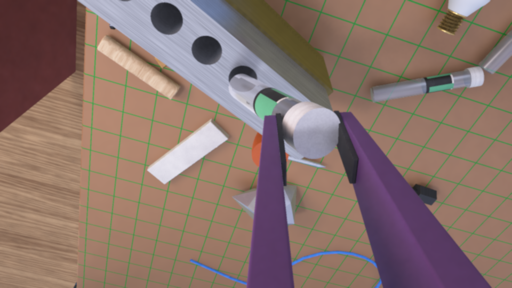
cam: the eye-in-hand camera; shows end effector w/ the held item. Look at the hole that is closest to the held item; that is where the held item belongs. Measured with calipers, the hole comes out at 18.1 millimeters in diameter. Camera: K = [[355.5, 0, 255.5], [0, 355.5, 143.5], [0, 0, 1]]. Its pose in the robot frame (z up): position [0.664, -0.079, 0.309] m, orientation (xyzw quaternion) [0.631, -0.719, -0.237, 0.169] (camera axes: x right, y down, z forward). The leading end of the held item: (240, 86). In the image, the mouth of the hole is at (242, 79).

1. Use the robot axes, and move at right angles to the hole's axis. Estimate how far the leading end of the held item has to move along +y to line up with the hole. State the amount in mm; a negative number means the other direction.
-1.1
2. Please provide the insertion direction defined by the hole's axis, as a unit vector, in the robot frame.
[0.06, 0.05, -1.00]
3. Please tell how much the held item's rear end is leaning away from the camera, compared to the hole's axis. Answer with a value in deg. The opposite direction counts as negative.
-19
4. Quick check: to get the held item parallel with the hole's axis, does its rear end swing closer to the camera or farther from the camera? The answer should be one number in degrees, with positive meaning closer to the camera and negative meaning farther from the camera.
-19
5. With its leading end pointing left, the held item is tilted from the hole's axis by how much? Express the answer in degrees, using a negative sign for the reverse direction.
16
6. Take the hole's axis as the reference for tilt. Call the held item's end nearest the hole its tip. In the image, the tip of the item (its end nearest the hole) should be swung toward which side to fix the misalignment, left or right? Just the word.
right
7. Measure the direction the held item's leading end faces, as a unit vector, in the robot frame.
[-0.19, 0.39, -0.90]
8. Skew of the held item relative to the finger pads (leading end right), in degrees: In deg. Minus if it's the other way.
-19
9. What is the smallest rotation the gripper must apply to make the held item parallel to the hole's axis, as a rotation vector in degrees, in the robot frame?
[-21, -14, -2]
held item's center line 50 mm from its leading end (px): (269, 104)
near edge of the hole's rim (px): (243, 65)
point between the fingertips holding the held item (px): (306, 122)
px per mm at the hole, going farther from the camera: 1.5
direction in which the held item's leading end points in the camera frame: [-0.31, -0.31, 0.90]
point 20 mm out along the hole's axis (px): (241, 94)
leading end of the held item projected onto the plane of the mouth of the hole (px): (241, 79)
